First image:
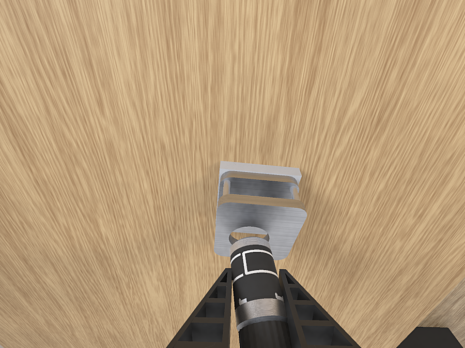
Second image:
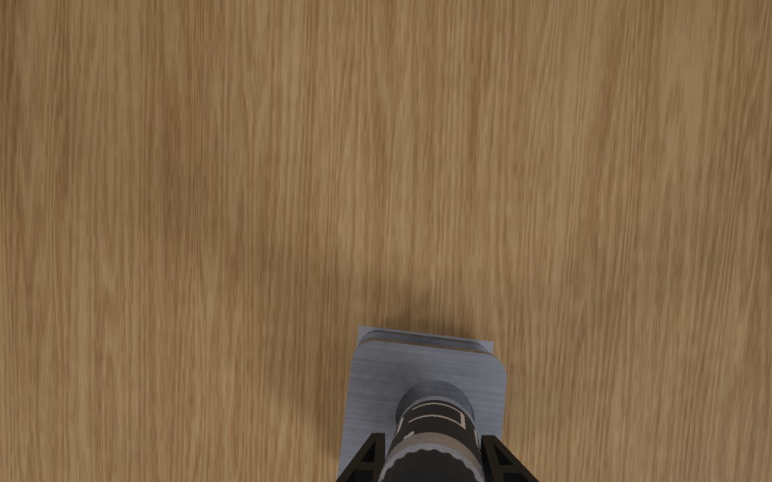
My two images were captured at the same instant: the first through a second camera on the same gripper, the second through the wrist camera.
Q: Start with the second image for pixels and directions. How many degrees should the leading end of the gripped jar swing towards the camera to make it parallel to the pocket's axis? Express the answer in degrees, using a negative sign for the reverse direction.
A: 2
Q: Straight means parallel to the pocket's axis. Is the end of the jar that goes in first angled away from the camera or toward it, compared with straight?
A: away
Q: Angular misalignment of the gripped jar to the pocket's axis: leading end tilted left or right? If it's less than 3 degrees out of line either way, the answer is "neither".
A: right
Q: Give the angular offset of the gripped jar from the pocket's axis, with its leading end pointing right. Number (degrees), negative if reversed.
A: 7
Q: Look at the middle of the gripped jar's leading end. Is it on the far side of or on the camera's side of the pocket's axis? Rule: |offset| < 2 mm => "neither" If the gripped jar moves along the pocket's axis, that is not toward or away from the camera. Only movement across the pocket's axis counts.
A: far side
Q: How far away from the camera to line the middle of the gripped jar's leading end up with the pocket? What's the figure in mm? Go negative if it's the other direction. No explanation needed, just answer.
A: -2.4
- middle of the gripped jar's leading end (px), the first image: (249, 246)
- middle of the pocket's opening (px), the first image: (249, 238)
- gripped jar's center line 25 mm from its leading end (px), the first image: (255, 281)
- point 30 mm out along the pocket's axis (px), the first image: (250, 278)
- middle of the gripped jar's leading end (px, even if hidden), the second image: (437, 434)
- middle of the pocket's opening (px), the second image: (434, 420)
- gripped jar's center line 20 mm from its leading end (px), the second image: (435, 456)
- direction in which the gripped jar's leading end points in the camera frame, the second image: [0.14, 0.08, 0.99]
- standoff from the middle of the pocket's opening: 8.2 mm
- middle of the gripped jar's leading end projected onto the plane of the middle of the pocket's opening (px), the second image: (435, 427)
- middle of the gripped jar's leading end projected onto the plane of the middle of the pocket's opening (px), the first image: (249, 237)
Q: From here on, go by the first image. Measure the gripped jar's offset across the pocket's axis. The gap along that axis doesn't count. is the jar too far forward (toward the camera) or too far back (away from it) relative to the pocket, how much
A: too far forward, 2.5 mm
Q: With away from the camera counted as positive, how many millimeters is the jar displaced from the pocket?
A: -2.5 mm
